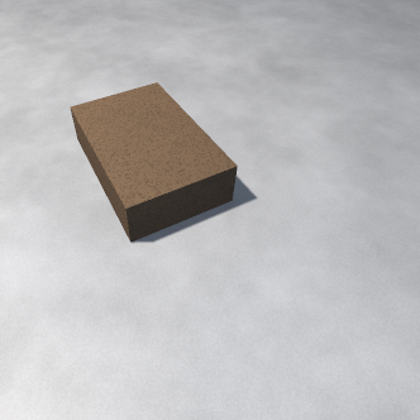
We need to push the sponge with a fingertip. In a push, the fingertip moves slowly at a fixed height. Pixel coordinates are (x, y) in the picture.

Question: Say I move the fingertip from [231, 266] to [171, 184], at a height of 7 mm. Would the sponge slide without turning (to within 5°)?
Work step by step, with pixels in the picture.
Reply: In the picture, it goes mostly up.
The center of mass is at [145, 150]. Projected to the push's height, it's at [146, 158].
The push's line passes through the center of mass.
Pushing up, through the center of mass, slides it with almost no turn.
Answer: Yes
